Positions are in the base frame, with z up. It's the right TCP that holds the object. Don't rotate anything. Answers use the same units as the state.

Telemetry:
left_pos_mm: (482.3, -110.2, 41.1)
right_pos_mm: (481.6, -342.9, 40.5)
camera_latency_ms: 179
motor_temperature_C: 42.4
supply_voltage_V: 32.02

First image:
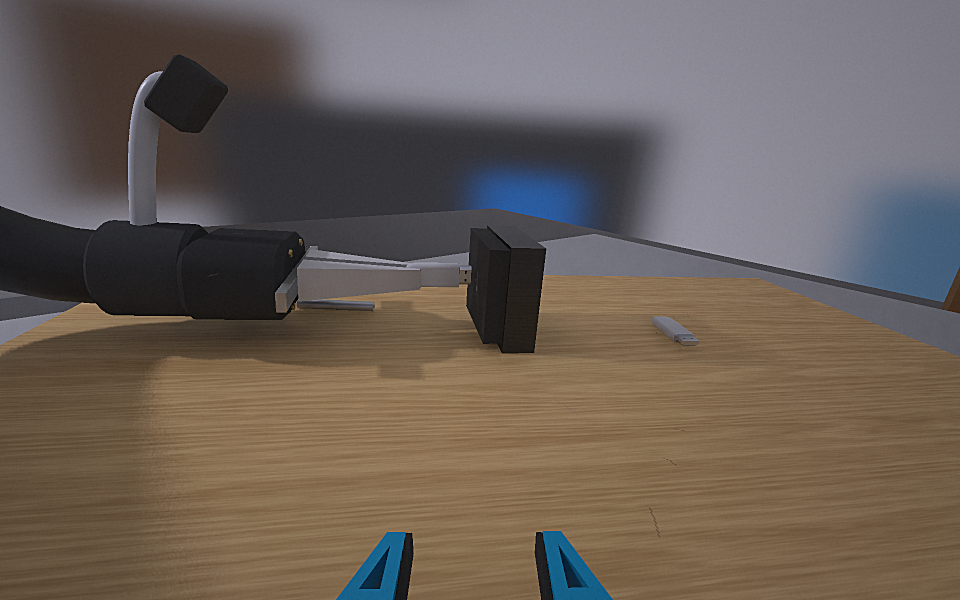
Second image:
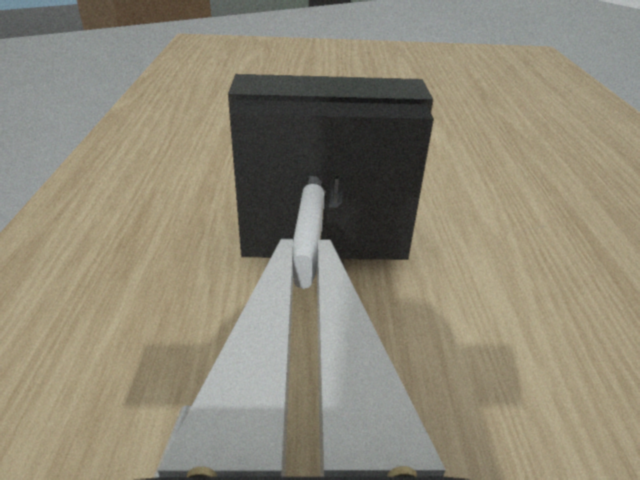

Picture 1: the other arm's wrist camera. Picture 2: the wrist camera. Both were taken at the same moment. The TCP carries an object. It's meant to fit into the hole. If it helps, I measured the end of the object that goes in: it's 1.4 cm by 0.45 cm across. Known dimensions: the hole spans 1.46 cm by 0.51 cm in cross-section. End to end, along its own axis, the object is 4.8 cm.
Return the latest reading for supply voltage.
32.02 V
